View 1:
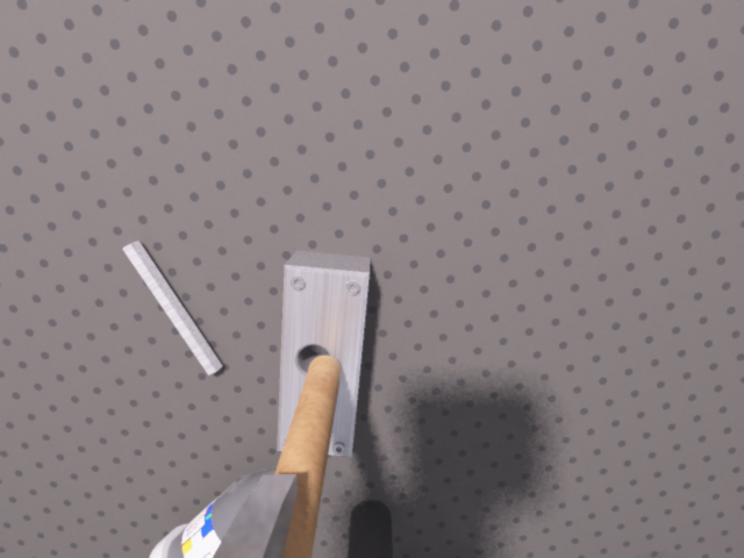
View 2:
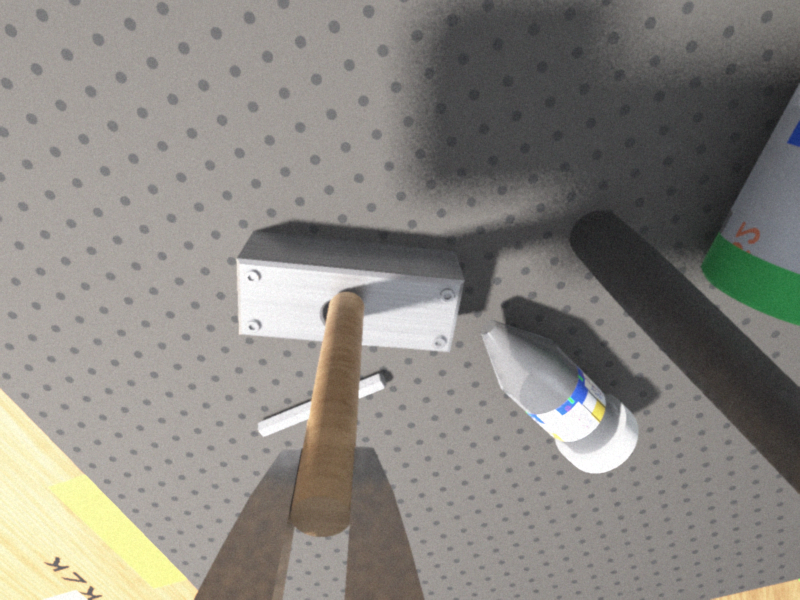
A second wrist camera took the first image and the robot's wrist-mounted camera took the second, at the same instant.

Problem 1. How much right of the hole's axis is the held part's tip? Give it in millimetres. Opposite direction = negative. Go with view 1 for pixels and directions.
5
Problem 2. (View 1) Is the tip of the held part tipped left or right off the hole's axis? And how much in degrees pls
0°
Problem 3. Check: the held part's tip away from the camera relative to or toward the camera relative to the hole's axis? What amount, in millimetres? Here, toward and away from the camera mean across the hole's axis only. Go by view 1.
away, 2 mm
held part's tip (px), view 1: (325, 370)
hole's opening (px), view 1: (313, 360)
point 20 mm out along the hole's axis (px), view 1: (305, 386)
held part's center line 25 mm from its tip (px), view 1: (316, 405)
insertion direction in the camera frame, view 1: [0.00, -0.28, 0.96]
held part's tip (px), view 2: (346, 307)
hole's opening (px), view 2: (339, 315)
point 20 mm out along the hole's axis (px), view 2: (335, 346)
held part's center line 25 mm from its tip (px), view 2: (341, 346)
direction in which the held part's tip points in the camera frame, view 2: [-0.03, -0.48, 0.88]
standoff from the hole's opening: 2 mm
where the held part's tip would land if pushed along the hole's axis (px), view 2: (347, 304)
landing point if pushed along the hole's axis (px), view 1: (325, 367)
